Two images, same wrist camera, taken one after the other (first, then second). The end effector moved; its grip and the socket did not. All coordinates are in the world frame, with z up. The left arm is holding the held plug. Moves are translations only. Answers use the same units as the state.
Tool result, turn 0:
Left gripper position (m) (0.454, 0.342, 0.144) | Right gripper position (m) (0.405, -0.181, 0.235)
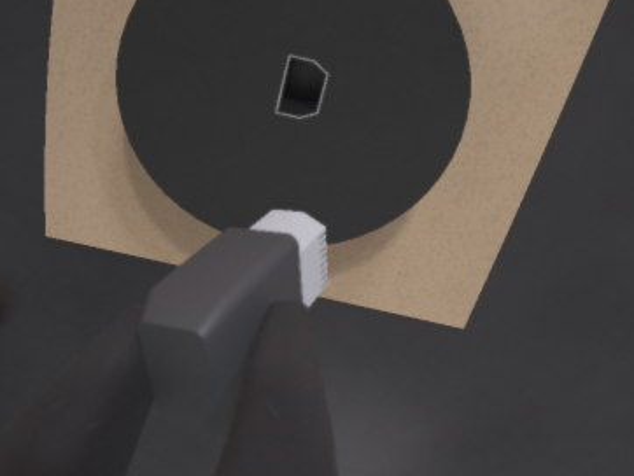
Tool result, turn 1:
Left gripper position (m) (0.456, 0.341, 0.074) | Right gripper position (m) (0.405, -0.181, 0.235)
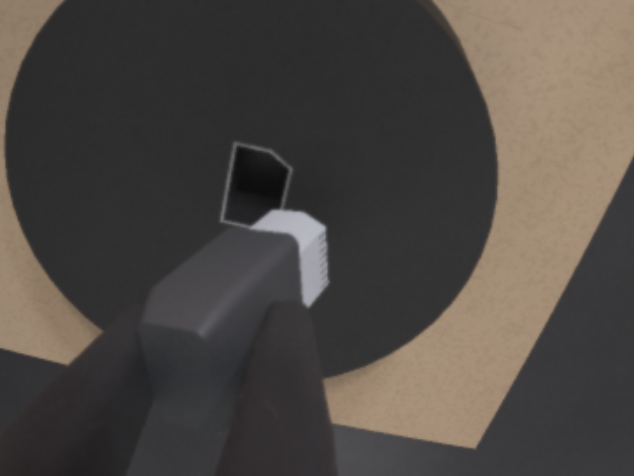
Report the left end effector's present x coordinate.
0.456 m
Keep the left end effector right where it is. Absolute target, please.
(0.456, 0.341, 0.074)
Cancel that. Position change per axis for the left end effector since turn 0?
(0.002, -0.001, -0.070)
